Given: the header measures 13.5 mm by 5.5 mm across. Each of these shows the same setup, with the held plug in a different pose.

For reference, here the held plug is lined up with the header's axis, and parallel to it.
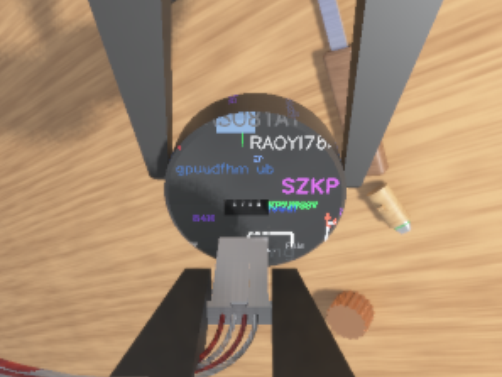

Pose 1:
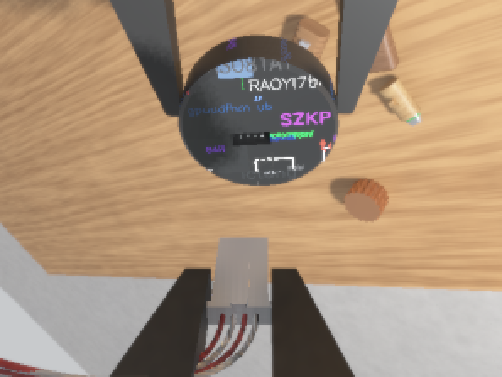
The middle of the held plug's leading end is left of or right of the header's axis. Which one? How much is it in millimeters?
0 mm
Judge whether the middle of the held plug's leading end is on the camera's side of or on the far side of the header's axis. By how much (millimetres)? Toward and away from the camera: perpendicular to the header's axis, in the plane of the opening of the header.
4 mm to the camera's side
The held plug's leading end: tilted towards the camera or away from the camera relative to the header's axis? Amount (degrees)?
14 degrees away
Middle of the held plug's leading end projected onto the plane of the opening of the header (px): (250, 128)
